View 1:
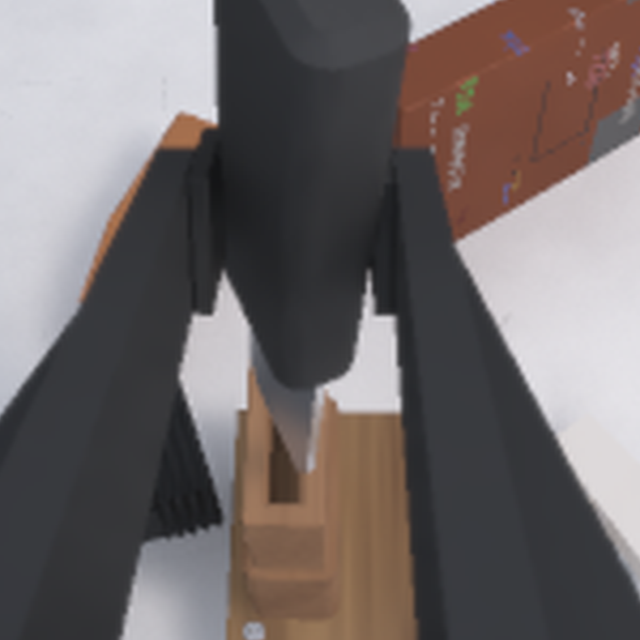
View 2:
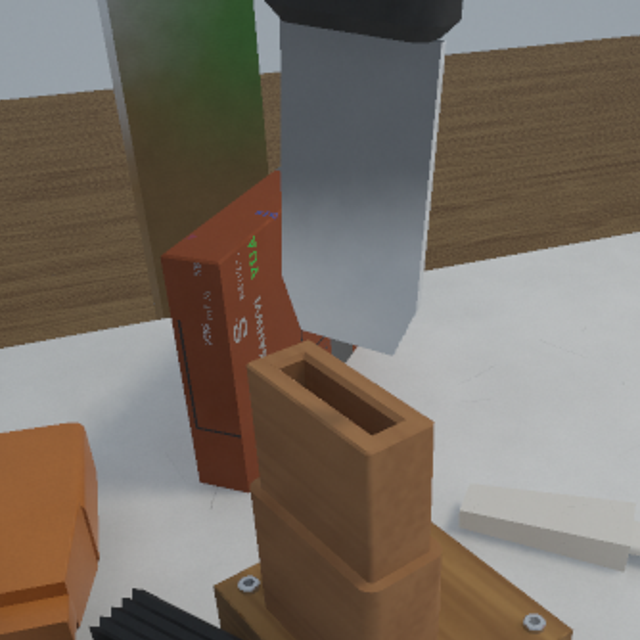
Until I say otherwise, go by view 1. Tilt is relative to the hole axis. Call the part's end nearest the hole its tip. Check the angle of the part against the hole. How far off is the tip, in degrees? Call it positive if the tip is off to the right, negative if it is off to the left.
-4°
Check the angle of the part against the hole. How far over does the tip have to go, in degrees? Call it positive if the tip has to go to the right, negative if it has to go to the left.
+4°
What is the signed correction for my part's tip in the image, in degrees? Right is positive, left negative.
4°
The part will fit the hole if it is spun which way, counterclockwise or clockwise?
clockwise
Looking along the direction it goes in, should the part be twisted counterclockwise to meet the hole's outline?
No.
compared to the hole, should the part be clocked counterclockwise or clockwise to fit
clockwise
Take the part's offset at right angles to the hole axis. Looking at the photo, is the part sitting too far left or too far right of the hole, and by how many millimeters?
Too far left, 0.8 mm
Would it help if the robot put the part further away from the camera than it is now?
Yes
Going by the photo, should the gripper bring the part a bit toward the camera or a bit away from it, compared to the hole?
A bit away from the camera, 3.9 mm.
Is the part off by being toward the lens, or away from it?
Toward the lens, 3.9 mm.
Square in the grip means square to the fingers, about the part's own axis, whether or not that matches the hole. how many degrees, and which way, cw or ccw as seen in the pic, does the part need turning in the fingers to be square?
25° cw
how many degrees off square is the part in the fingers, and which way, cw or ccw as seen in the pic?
25° ccw
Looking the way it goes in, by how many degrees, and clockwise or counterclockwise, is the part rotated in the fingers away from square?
It's rotated 25° counterclockwise away from square.
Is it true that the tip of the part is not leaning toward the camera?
Yes
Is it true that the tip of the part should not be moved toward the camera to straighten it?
No
